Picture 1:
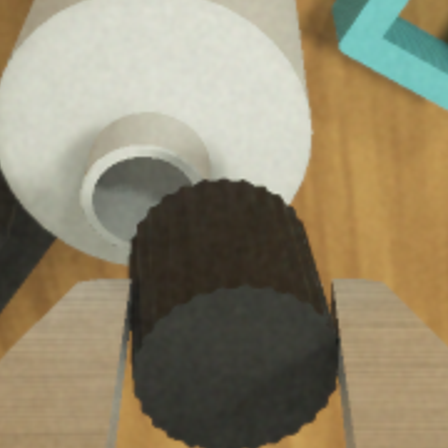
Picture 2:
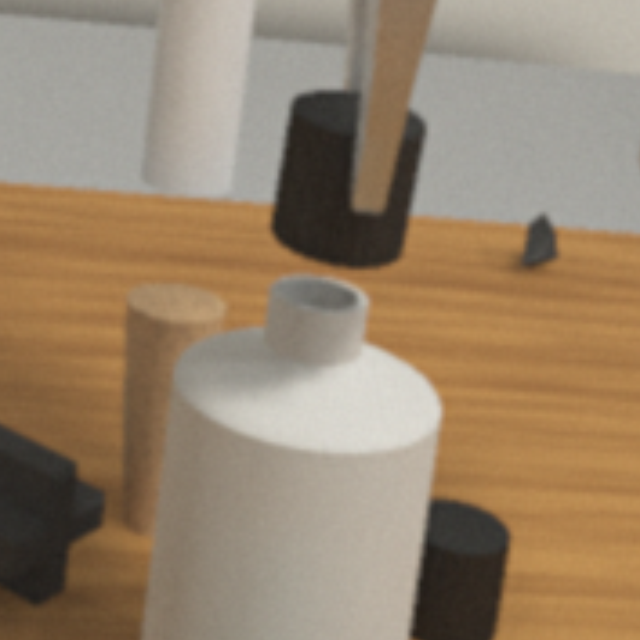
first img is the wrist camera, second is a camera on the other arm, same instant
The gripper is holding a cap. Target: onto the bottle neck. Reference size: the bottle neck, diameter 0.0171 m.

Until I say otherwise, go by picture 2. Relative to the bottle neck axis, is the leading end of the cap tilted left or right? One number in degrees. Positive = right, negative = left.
-2.4
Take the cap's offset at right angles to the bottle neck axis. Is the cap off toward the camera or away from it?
toward
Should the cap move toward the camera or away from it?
away
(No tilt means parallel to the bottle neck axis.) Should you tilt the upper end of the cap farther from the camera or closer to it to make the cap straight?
farther
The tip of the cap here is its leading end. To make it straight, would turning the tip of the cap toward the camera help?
Yes
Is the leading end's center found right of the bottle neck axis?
Yes
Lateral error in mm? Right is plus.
1.6 mm
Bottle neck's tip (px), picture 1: (144, 201)
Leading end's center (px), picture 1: (219, 256)
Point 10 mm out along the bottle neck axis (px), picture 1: (139, 244)
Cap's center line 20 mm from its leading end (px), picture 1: (236, 360)
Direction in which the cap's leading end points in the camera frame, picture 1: [-0.13, -0.47, 0.87]
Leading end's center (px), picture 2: (336, 238)
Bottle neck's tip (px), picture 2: (319, 293)
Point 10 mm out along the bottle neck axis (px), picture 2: (326, 237)
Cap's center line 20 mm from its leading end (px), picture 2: (356, 125)
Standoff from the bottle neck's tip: 13.5 mm
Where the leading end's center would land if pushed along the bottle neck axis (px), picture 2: (326, 315)
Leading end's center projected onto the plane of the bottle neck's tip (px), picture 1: (220, 197)
